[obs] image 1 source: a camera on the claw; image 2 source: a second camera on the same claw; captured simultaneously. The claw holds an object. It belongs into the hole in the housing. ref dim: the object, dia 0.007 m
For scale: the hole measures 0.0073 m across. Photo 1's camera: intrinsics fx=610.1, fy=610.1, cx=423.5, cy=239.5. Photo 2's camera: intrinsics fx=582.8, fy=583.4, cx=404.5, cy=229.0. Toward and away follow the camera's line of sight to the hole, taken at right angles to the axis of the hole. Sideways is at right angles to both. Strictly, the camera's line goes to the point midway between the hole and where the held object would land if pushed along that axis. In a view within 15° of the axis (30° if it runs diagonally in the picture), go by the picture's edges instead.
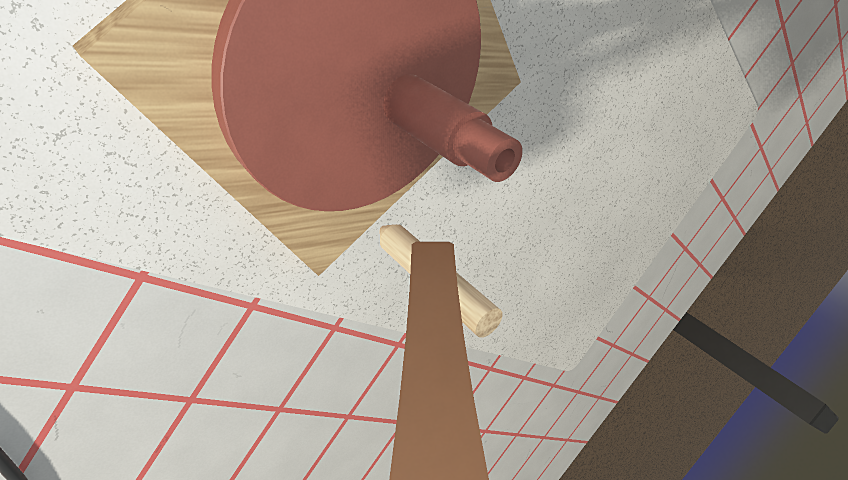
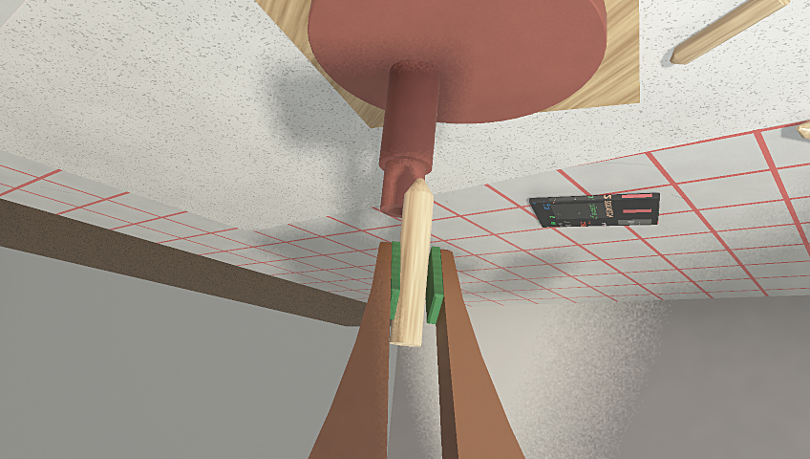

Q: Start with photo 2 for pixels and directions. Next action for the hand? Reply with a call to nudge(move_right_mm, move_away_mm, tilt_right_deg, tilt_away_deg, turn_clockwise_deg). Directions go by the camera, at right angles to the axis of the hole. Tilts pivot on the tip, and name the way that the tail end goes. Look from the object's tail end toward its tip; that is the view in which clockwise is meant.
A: nudge(-4.5, 44.5, 0, 0, 0)
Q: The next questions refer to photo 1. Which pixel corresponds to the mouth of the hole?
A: (505, 160)
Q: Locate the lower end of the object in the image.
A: (382, 228)
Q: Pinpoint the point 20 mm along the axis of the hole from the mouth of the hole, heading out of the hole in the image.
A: (557, 192)
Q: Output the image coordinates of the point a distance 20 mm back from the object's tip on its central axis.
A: (432, 273)
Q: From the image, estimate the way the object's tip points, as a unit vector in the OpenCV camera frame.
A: [-0.59, -0.49, 0.64]
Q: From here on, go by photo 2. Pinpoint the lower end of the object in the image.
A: (420, 179)
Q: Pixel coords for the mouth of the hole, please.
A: (400, 211)
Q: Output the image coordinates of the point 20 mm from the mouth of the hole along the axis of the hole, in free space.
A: (394, 273)
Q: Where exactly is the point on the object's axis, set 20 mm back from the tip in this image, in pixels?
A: (412, 261)
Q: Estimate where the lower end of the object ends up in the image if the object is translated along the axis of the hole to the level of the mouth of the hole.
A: (422, 154)
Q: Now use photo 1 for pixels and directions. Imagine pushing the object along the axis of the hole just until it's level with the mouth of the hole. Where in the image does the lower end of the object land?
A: (368, 215)
